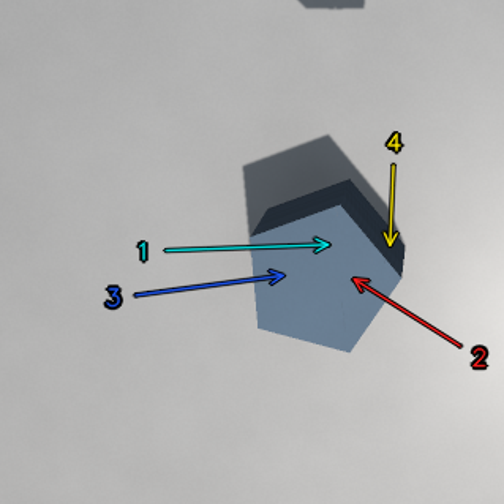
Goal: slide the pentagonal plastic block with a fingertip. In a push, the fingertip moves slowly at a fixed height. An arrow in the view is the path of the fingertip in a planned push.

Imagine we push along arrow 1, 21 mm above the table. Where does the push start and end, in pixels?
From (165, 250) to (328, 244)

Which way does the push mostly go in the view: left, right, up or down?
right

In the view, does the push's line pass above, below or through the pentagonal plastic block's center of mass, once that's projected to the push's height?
Above it

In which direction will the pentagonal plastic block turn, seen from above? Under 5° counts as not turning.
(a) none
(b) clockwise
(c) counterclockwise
b
